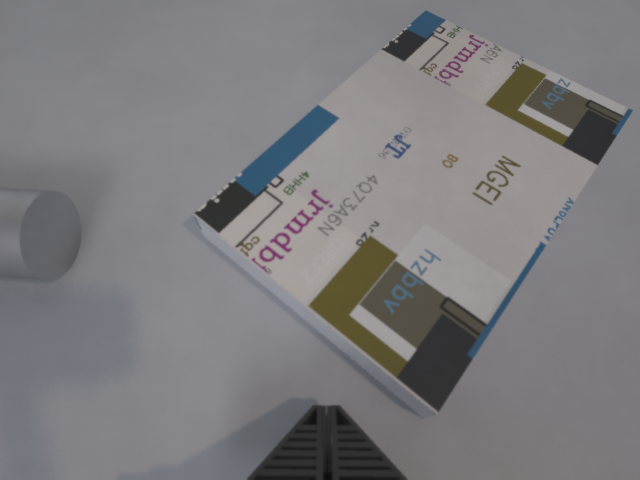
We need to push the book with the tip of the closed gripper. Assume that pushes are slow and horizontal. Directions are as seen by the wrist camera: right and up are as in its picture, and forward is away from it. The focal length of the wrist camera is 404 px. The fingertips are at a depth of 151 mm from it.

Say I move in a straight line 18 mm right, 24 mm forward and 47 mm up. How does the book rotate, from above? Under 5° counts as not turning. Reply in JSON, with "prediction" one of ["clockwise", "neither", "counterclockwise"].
{"prediction": "neither"}
